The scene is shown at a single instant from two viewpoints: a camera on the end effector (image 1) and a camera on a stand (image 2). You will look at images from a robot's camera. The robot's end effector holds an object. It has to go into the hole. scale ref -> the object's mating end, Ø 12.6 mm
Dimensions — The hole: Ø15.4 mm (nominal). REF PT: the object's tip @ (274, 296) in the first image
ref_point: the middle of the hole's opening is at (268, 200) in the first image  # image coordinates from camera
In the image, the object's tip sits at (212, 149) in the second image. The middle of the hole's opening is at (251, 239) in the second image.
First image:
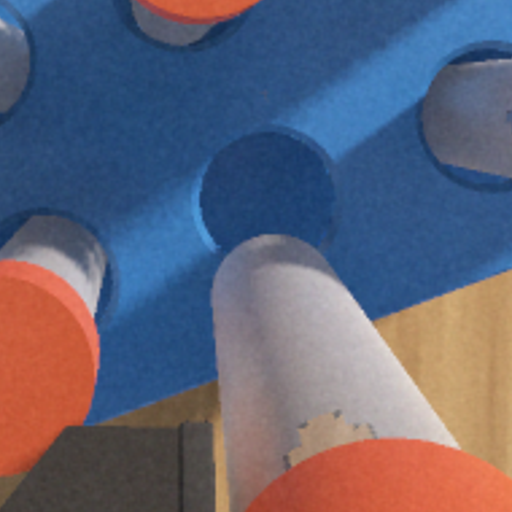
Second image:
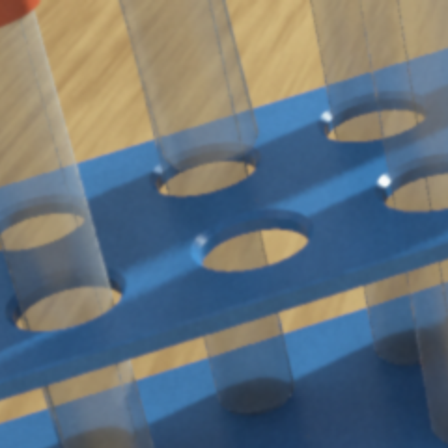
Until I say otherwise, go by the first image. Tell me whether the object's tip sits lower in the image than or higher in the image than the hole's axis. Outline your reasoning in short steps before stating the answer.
Tip at (274, 296), hole at (268, 200)
Gap along the axis ≈ 17.8 mm
Pushed straight in, it lands at (259, 273)
Its miss has a component of 73.0 px toward the bottom of the picture
Scale that way ≈ 8.93 px/mm
Offset = 73.0 / 8.93 = 8.2 mm
Final answer: lower

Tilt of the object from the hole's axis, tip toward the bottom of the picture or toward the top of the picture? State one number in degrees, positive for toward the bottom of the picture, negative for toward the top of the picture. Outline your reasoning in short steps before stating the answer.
Tip at (274, 296)
50 mm back along its center line: (320, 421)
If it were straight, that would be at (347, 408)
The difference has a component of 13.7 px toward the bottom of the picture
At about 15.83 px/mm, that's 13.7 / 15.83 = 0.9 mm
Its tail end leans asin(0.9 / 50) = 1° that way, so its tip points toward the top of the picture
Final answer: -1

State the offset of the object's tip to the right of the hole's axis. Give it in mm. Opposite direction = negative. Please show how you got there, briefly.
Tip at (274, 296), hole at (268, 200)
Gap along the axis ≈ 17.8 mm
Pushed straight in, it lands at (259, 273)
Its miss has a component of 8.6 px to the left
Scale that way ≈ 8.92 px/mm
Offset = 8.6 / 8.92 = 1.0 mm
Final answer: -1.0

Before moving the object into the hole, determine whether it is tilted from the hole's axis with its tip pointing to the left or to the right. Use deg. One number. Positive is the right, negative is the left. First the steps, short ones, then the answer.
Tip at (274, 296)
50 mm back along its center line: (320, 421)
If it were straight, that would be at (347, 408)
The difference has a component of 27.0 px to the left
At about 15.74 px/mm, that's 27.0 / 15.74 = 1.7 mm
Its tail end leans asin(1.7 / 50) = 2° that way, so its tip points to the right
Final answer: 2
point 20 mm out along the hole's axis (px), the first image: (286, 215)
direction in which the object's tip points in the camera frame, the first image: [0.05, 0.02, 1.00]
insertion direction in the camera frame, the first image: [0.02, 0.03, 1.00]
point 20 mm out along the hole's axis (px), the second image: (222, 106)
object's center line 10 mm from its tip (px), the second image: (193, 79)
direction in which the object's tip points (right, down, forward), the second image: [0.27, 0.80, 0.53]
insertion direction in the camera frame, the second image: [0.24, 0.81, 0.53]
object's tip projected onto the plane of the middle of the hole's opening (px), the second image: (239, 269)
